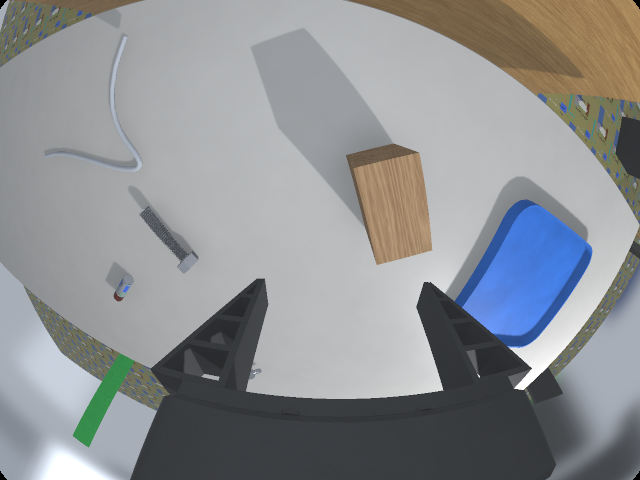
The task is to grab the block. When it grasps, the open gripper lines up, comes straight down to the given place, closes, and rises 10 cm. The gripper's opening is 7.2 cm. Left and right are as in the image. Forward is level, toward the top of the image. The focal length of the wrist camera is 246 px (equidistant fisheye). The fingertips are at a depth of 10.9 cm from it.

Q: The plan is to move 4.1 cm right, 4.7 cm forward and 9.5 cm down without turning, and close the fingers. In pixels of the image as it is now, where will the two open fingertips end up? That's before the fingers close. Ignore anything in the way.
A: (346, 157) and (437, 165)

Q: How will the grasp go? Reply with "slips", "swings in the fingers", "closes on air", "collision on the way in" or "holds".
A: holds

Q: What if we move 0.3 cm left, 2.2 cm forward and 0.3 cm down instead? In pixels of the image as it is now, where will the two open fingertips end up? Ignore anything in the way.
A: (255, 246) and (421, 251)

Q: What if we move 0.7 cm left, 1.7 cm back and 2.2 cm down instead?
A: (267, 291) and (392, 295)

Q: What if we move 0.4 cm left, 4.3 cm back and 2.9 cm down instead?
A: (278, 314) and (387, 317)

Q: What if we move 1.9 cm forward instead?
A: (261, 256) and (428, 261)
